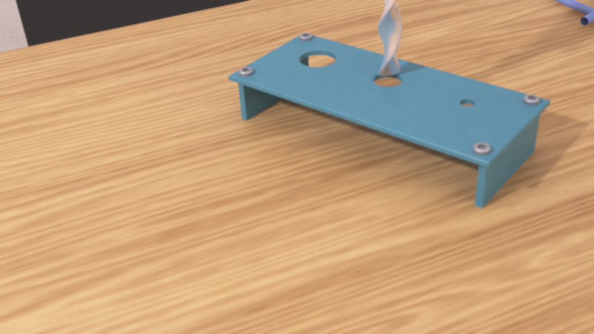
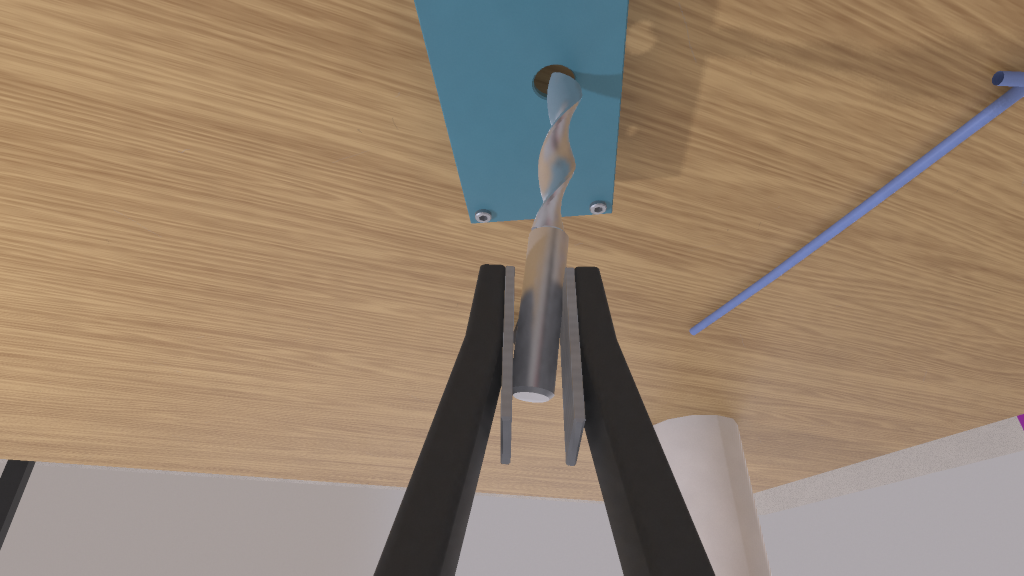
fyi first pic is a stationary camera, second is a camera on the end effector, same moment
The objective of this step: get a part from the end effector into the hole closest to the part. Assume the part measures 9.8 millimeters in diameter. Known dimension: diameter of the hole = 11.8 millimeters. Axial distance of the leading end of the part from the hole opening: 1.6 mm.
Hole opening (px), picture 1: [387, 79]
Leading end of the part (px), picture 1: [389, 72]
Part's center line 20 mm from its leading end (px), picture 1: [389, 32]
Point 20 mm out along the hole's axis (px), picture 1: [388, 35]
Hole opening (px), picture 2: [554, 83]
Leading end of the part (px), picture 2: [566, 81]
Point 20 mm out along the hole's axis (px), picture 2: [558, 133]
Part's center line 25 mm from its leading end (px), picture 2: [558, 152]
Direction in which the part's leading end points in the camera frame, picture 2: [0.12, -0.90, 0.43]
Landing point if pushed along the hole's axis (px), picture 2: [565, 78]
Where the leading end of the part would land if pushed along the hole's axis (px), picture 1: [389, 75]

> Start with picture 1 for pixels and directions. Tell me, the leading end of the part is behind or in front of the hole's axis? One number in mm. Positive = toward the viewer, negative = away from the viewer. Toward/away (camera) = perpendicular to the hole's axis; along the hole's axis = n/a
-3.6

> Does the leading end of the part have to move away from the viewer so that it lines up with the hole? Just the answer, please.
No

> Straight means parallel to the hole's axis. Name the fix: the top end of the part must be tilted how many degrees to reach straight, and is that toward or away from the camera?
9.8 degrees away from the camera

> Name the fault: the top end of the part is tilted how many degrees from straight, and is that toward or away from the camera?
9.8 degrees toward the camera

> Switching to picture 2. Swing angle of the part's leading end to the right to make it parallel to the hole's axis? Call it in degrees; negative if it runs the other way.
-8.8

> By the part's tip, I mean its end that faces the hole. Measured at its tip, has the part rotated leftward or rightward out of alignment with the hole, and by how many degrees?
Rightward, 8.8°

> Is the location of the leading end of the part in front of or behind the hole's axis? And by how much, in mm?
1.3 mm in front

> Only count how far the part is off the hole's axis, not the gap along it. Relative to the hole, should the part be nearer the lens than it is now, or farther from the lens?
Farther
